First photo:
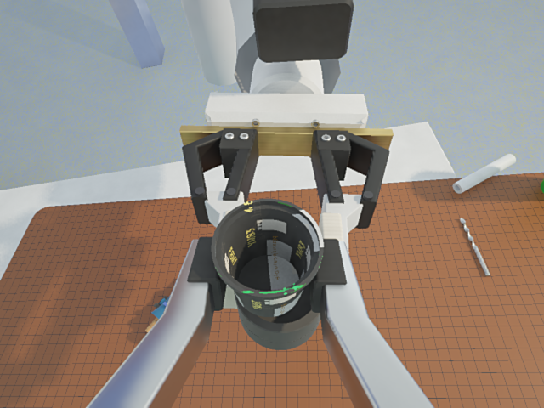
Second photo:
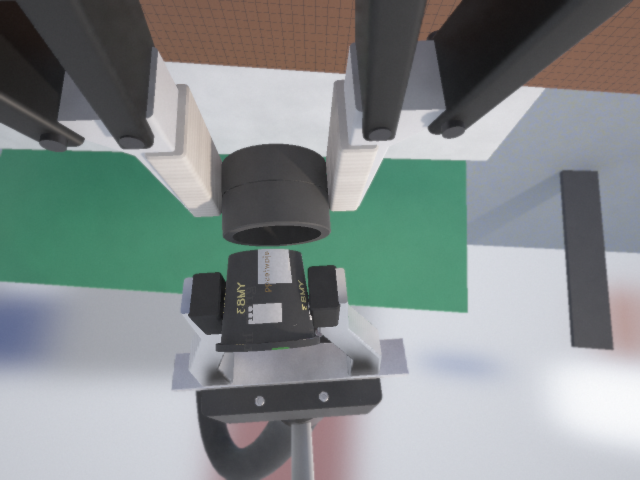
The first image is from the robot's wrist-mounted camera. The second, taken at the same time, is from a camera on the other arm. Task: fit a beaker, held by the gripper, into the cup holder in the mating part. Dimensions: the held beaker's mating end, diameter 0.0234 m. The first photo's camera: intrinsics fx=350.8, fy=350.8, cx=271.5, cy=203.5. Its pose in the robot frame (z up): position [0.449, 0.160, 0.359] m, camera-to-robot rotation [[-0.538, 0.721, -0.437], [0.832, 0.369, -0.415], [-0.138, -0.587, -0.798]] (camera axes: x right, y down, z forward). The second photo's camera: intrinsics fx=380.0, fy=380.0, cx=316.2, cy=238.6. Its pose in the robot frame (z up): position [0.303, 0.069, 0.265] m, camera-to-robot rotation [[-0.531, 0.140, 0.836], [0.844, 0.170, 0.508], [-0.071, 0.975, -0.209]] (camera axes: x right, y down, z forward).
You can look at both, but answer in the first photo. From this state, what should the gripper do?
Shift the beaker 4.4 mm to the right and 2.1 mm further from the camera. Then push it straight in.
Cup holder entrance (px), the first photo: (280, 284)
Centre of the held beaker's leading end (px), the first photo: (268, 283)
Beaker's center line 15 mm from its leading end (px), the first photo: (268, 264)
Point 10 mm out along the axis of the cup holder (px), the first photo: (281, 273)
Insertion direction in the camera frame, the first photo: [0.00, 0.59, 0.81]
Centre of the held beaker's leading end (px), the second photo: (265, 255)
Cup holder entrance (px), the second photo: (277, 236)
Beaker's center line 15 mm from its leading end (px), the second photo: (267, 302)
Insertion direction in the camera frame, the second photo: [-0.06, -0.98, 0.20]
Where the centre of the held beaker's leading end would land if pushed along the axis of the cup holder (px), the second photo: (264, 238)
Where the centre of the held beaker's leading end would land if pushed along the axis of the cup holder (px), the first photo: (268, 290)
